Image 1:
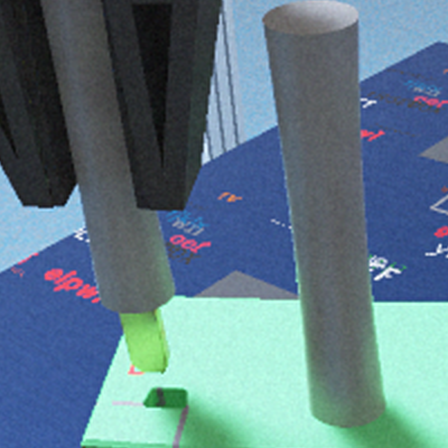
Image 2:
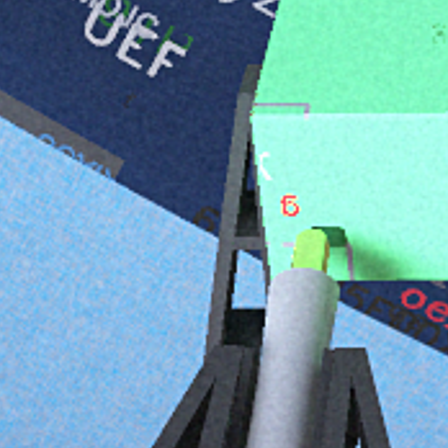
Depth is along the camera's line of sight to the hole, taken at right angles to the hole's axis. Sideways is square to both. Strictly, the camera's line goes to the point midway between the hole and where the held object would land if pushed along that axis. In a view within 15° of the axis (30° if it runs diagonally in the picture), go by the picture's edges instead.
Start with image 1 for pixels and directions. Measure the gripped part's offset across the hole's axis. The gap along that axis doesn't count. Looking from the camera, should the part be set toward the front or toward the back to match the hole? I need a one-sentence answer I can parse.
It should be set toward the front.
